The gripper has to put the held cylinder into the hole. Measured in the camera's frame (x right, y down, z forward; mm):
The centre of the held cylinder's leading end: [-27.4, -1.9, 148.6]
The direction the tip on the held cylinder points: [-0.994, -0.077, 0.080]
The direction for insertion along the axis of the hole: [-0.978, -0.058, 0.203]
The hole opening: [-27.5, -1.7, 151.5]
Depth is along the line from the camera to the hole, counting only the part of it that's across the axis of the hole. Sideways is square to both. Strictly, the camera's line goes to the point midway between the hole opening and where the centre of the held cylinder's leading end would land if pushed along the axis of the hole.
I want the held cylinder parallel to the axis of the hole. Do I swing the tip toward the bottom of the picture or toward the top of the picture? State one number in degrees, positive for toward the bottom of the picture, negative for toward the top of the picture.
1
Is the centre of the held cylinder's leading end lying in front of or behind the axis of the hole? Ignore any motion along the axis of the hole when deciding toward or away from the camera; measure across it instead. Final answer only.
In front
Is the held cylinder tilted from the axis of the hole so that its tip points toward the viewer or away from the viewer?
Toward
